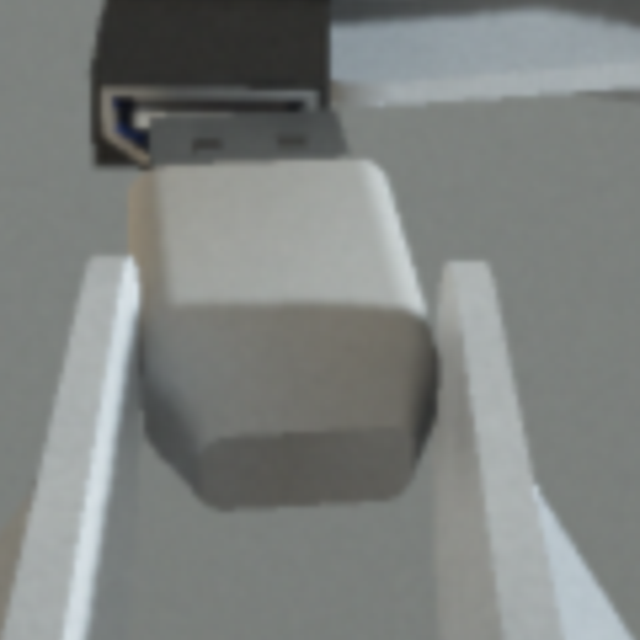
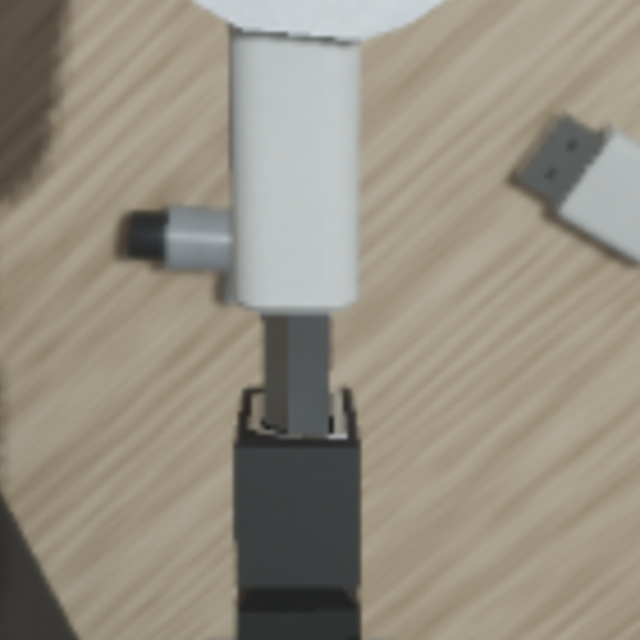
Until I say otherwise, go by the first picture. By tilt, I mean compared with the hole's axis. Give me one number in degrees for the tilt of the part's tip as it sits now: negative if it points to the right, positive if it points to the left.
+7.8°
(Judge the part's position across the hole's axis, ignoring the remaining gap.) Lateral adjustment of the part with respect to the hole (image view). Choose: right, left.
Left
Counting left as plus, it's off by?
-2 mm
